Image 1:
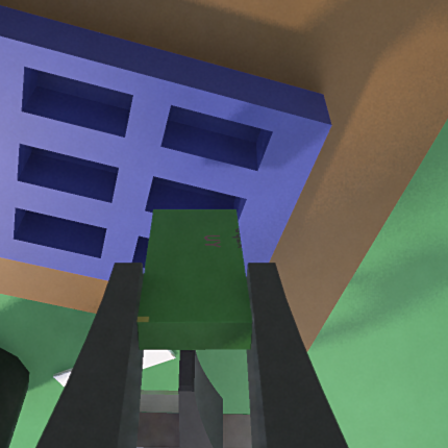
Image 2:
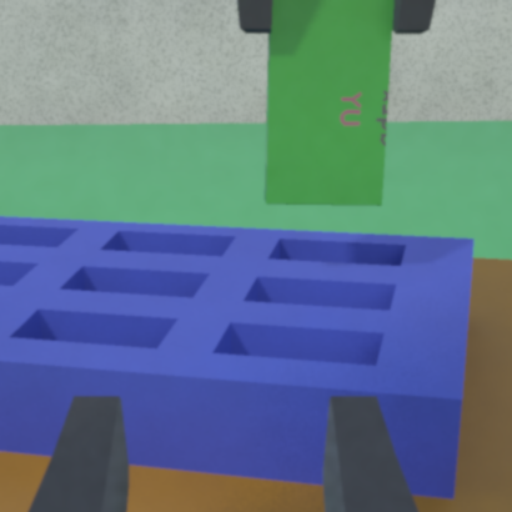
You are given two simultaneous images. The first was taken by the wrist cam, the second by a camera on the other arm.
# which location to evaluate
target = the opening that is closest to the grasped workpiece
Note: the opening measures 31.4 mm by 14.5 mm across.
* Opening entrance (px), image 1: x=195, y=205
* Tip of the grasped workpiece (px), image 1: x=194, y=220
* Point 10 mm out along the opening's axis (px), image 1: x=193, y=223
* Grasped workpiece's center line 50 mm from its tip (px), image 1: x=194, y=321
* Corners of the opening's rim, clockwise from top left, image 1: x=153, y=176, x=246, y=198, x=234, y=232, x=144, y=210
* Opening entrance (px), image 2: x=320, y=292
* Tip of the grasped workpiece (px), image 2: x=322, y=202
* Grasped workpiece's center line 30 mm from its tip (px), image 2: x=328, y=56
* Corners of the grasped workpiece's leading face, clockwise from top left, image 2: x=264, y=200, x=376, y=201, x=382, y=205, x=265, y=204
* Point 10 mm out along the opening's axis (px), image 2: x=320, y=249
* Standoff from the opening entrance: 17.9 mm
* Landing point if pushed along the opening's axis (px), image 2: x=321, y=280
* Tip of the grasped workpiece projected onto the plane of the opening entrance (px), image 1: x=197, y=187
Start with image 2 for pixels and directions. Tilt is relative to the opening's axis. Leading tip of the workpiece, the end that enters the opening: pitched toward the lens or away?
Toward the lens
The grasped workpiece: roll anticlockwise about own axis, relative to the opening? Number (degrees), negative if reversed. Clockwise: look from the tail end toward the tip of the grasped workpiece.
15
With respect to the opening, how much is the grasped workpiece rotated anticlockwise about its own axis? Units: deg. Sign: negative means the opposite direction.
15
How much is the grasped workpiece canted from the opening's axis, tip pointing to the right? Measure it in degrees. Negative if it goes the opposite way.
-2
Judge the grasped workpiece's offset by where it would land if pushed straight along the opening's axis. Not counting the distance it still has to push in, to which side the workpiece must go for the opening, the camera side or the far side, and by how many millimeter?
To the camera side, 7.2 mm.
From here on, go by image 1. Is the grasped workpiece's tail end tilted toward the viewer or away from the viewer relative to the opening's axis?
Toward
